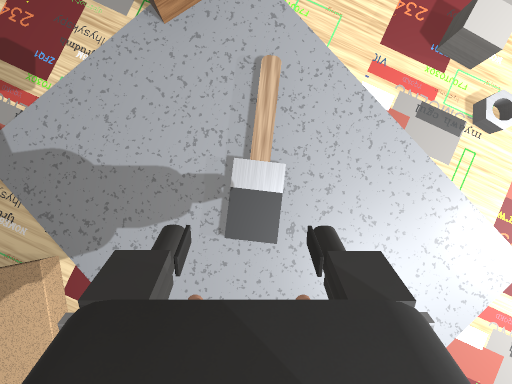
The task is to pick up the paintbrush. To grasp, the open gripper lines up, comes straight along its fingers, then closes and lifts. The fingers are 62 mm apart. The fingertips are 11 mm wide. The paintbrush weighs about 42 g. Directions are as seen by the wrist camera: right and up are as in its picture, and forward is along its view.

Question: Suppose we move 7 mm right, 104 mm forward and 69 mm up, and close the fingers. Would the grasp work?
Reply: No.

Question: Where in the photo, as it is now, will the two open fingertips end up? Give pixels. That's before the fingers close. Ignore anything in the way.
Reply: (224, 138) and (295, 139)

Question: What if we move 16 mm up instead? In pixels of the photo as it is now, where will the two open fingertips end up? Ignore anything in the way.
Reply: (191, 202) and (306, 203)

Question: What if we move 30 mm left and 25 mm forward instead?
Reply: (151, 227) and (251, 228)

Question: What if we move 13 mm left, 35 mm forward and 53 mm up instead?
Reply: (181, 143) and (277, 144)

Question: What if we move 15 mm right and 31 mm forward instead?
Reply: (225, 226) and (322, 227)

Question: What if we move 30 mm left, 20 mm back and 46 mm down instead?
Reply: (119, 337) and (251, 337)

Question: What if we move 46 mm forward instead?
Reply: (205, 224) and (295, 224)

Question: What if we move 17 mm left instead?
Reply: (159, 233) and (275, 233)

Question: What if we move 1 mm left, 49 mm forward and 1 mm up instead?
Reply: (204, 222) and (294, 222)
